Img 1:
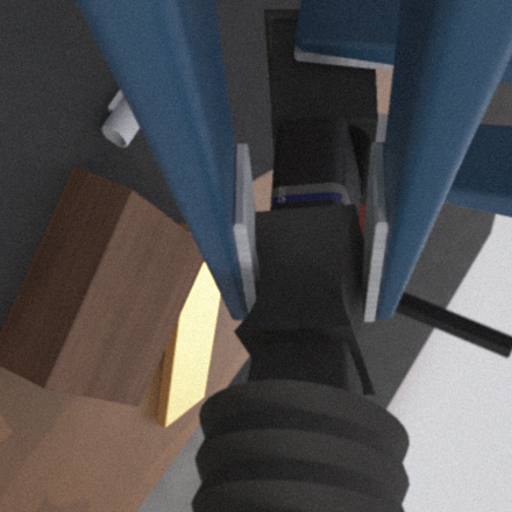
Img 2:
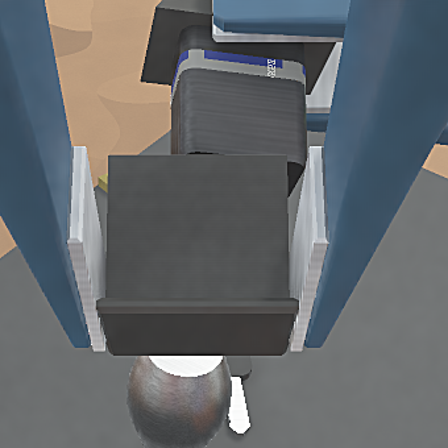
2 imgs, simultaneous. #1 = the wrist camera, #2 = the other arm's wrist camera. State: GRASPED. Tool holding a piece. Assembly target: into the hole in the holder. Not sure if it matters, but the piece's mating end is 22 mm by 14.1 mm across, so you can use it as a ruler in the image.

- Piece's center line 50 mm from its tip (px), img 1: x=309, y=384
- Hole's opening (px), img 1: x=324, y=166
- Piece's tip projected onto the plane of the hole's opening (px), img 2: x=237, y=186
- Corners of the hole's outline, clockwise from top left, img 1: x=280, y=127, x=368, y=126, x=362, y=200, x=285, y=201
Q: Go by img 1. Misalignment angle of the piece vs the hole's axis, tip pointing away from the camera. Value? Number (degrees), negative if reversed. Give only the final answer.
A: 0
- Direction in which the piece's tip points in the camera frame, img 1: [0.04, -0.95, 0.32]
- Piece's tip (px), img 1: x=319, y=152
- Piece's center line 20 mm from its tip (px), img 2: x=236, y=75
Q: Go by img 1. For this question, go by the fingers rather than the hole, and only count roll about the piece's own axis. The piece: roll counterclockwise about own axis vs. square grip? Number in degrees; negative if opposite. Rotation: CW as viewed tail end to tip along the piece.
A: 11
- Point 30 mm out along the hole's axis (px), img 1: x=326, y=295
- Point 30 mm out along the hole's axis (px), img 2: x=197, y=24
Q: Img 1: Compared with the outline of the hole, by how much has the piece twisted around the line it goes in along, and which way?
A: Anticlockwise, 11°.
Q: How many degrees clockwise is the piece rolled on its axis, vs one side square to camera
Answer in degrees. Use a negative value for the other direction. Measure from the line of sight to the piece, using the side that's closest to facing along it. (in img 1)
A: -12
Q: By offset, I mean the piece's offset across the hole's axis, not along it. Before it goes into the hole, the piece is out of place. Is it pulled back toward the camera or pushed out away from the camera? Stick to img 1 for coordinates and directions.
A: Pulled back
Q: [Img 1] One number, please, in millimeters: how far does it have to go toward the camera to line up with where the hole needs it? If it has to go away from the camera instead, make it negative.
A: -7 mm
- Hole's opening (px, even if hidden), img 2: x=197, y=184
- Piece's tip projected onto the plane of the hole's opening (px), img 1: x=319, y=145
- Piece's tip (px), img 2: x=237, y=177
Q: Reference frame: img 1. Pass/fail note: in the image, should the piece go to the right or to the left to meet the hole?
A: To the right
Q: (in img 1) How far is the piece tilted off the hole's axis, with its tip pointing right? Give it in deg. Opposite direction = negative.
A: 3
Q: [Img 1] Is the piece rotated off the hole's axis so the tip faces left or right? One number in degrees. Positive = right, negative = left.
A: 3
